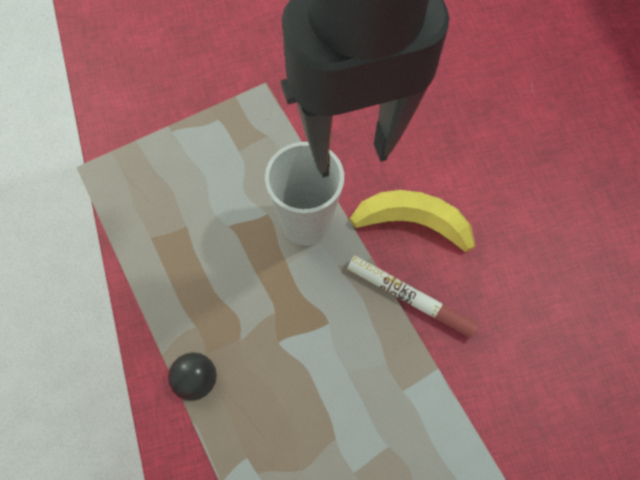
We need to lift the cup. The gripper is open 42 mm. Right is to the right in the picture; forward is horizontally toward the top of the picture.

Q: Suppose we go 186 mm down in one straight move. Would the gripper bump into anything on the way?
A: Yes
